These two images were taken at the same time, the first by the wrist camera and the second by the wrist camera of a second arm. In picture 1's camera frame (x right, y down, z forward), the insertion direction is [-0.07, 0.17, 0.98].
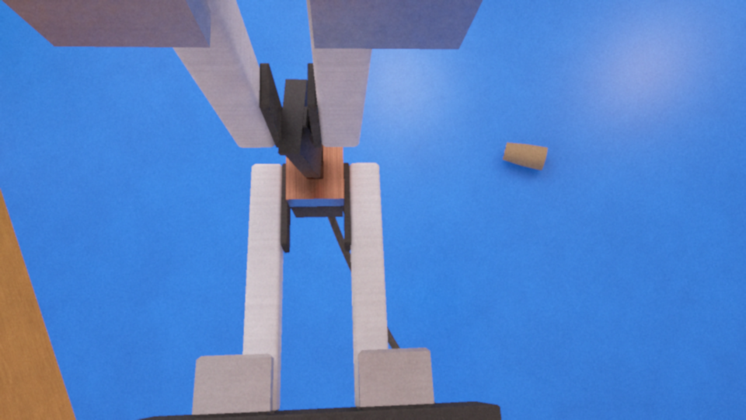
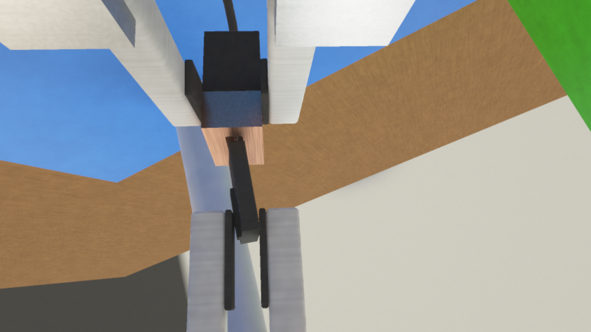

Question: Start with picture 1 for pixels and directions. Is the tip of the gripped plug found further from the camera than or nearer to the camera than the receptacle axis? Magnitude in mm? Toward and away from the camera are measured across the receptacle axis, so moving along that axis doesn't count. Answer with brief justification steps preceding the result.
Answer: Picture 1: tip at [314, 149], receptacle at [314, 150]
Picture 2: tip at [236, 152], receptacle at [236, 148]
Let g be the gap along the axis, d the offset away from picture 1's camera, and s the offset to the right in picture 1
s ≈ 0.1 mm
In picture 1 it looks 0.4 mm out along the axis: 0.3 g + 0.95 d = 0.4
In picture 2 it looks 1.4 mm out along the axis: 0.92 g + 0.39 d + 0.09 s = 1.4
Solving: g = 1.5 mm, d = -0.1 mm
Answer: 0.1 mm nearer
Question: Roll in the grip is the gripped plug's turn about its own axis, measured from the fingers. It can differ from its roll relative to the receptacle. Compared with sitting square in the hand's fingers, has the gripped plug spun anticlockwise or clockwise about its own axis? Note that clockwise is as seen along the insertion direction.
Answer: clockwise
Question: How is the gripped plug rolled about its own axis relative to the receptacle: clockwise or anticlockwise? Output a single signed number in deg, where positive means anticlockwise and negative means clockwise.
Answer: -6
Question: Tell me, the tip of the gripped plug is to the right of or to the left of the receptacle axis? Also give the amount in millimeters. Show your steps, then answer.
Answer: Tip at [314, 149], receptacle at [314, 150]
Gap along the axis ≈ 1.5 mm
Pushed straight in, it lands at [314, 150]
Its miss has a component of 0.2 px to the right
Scale that way ≈ 3.23 px/mm
Offset = 0.2 / 3.23 = 0.1 mm
Answer: 0.1 mm right
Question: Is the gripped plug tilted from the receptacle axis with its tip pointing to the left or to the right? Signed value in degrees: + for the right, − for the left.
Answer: 8
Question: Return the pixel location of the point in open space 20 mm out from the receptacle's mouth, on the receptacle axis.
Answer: [310, 128]
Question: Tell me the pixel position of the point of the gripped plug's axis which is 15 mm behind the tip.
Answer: [303, 133]
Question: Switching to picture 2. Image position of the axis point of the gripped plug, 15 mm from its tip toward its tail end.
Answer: [243, 195]
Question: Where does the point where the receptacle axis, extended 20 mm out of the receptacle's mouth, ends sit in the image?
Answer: [236, 207]
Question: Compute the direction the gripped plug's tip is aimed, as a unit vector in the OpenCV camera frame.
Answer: [-0.20, -0.92, 0.34]
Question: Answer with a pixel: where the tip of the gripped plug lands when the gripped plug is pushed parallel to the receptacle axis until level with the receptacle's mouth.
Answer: [236, 148]
